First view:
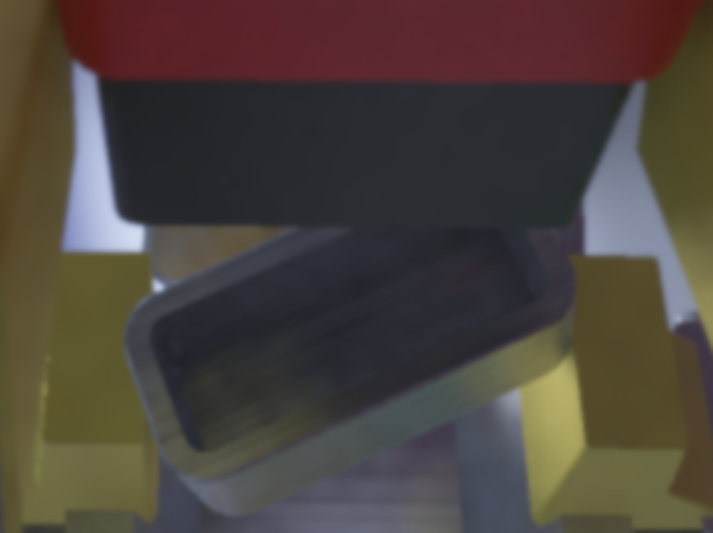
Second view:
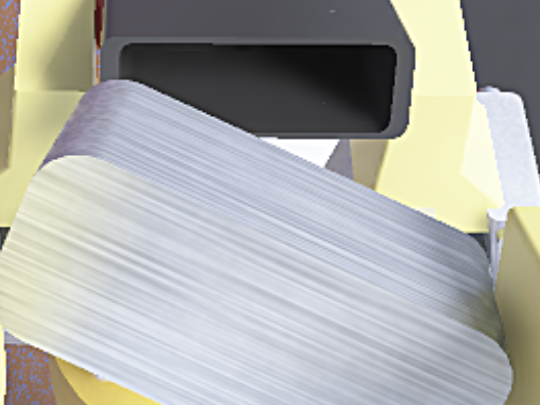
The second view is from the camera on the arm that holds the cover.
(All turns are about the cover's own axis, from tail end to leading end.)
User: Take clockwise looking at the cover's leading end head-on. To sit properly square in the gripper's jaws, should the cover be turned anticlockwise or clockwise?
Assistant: Clockwise
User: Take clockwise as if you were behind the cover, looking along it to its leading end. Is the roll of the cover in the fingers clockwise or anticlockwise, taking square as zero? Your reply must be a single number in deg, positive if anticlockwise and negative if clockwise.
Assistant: -23
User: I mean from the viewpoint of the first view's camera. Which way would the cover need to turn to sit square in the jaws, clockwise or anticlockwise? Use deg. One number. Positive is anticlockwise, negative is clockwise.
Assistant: -23
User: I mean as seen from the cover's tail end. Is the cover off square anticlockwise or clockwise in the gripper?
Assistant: Clockwise
